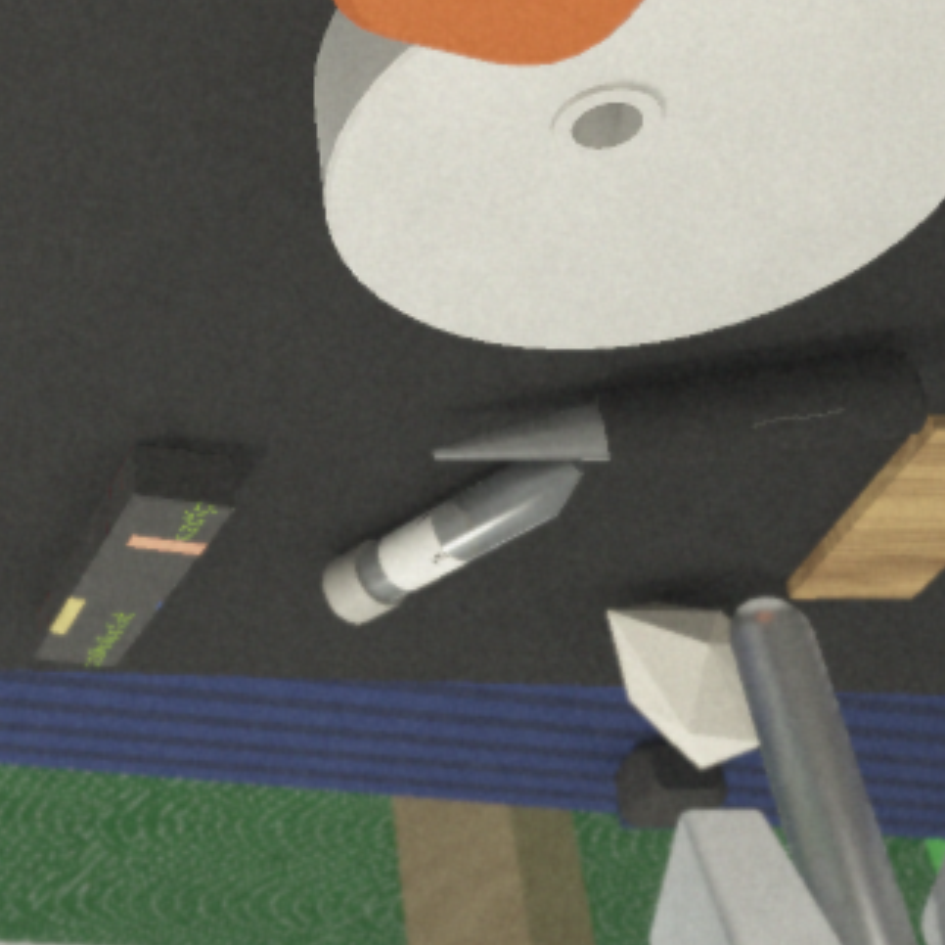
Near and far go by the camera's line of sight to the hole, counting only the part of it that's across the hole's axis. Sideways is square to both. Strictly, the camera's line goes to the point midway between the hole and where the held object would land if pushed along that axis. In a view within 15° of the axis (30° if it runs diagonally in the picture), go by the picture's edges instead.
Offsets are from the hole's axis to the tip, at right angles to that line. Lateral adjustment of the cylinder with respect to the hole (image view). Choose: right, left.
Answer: Left
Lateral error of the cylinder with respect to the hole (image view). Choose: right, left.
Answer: Right
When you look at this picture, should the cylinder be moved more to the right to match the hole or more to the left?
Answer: left
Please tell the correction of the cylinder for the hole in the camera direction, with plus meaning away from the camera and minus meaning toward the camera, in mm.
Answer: +2.5 mm
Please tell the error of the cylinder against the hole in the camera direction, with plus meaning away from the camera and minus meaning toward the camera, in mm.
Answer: -2.5 mm
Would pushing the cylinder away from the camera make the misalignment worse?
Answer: No
